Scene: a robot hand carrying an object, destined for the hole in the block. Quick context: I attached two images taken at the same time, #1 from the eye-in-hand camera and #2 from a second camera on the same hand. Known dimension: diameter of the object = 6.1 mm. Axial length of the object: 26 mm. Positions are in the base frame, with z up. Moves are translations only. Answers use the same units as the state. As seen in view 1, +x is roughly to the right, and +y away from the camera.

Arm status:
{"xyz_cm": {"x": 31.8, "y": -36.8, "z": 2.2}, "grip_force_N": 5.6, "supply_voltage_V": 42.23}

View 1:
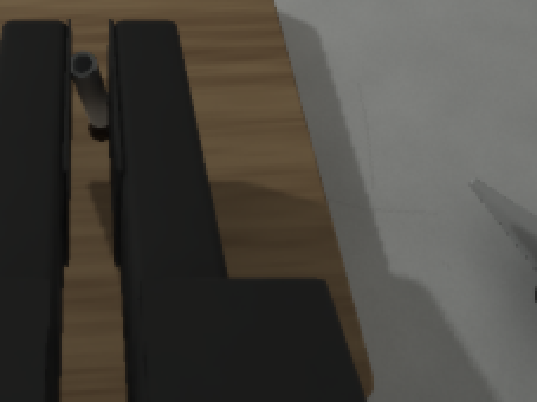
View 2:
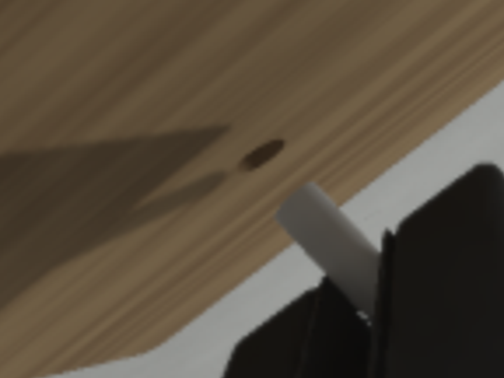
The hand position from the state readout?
{"x": 31.8, "y": -36.8, "z": 2.2}
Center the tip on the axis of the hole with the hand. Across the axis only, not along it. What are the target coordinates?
{"x": 31.8, "y": -36.9, "z": 2.2}
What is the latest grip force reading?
5.6 N
